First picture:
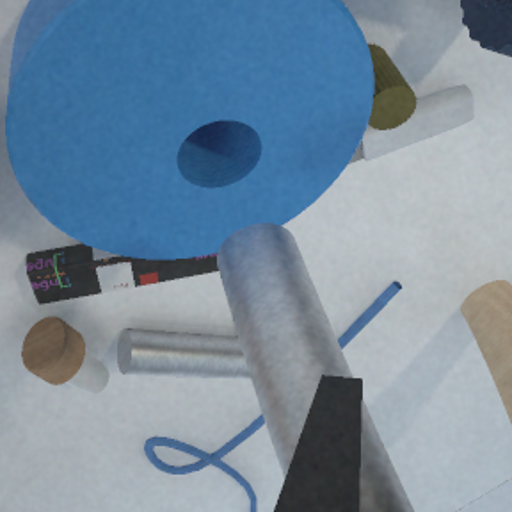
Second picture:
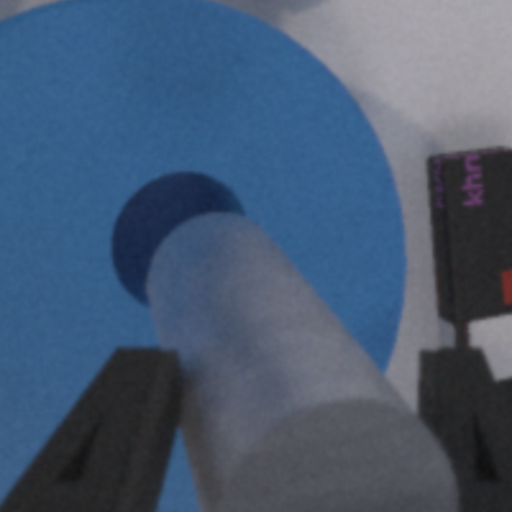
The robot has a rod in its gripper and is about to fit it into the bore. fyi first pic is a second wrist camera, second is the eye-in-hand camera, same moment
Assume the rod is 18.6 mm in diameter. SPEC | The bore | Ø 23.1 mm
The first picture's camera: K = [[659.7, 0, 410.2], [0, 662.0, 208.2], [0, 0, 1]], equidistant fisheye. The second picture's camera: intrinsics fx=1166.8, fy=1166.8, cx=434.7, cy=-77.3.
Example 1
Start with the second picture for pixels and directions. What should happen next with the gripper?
Tilt the rod's tail end 4.8° to the right, pivoting on its leading end. Then push it straight in.
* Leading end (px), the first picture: (256, 254)
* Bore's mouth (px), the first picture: (219, 155)
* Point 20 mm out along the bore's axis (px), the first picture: (237, 209)
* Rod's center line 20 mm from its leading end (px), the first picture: (280, 321)
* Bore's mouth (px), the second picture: (181, 241)
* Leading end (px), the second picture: (216, 280)
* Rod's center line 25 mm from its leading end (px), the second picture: (240, 329)
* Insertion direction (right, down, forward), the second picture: [-0.37, 0.09, 0.92]
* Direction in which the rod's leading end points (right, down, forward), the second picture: [-0.29, 0.06, 0.95]
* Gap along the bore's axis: 36.1 mm
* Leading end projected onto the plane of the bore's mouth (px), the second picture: (172, 238)
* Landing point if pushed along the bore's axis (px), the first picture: (222, 150)
